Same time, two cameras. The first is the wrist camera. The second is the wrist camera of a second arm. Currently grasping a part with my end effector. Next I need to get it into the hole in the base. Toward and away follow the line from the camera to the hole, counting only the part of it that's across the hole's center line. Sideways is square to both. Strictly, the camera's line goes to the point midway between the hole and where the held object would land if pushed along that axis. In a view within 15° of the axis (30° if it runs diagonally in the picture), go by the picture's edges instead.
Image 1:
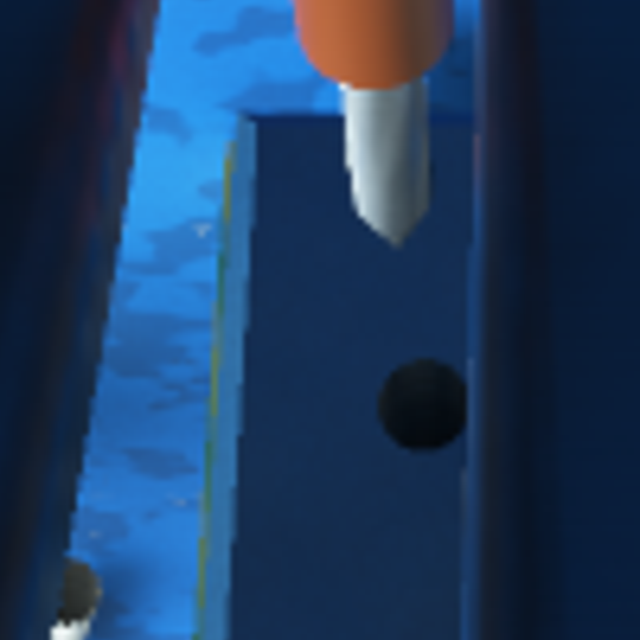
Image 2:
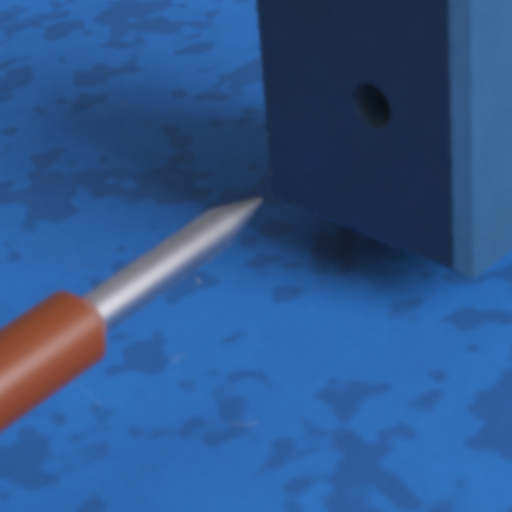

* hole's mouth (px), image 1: (424, 405)
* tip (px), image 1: (397, 241)
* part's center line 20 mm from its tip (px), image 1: (383, 94)
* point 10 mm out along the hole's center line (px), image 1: (421, 351)
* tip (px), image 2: (259, 199)
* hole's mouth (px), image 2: (371, 105)
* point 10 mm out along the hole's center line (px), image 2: (319, 137)
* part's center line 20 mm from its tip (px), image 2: (140, 282)
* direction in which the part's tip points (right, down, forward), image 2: [0.70, -0.41, 0.58]
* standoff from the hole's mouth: 22 mm
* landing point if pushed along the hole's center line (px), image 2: (379, 125)
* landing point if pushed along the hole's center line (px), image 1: (406, 369)
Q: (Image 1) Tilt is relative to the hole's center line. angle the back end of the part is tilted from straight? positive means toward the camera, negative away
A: -2.3°
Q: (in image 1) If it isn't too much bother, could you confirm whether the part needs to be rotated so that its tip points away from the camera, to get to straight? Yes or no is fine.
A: Yes
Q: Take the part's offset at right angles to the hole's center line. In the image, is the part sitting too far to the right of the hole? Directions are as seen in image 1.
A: No
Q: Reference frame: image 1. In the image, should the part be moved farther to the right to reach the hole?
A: Yes
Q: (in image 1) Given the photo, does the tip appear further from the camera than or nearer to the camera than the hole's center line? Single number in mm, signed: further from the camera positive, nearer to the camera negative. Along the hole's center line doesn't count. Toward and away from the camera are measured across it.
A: 2
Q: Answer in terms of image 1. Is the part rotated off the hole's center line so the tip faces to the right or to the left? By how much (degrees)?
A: 0.7° right
